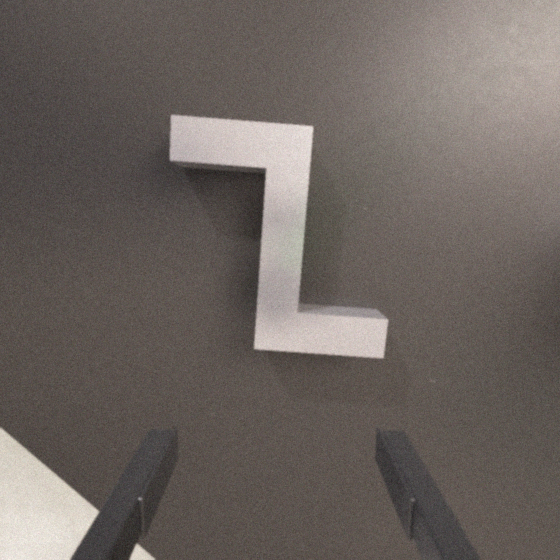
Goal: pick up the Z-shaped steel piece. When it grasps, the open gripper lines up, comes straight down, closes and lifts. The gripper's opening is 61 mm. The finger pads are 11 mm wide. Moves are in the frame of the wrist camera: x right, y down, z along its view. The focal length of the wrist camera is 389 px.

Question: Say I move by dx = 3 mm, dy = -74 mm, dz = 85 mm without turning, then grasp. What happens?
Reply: It's held firmly, and lifts cleanly.
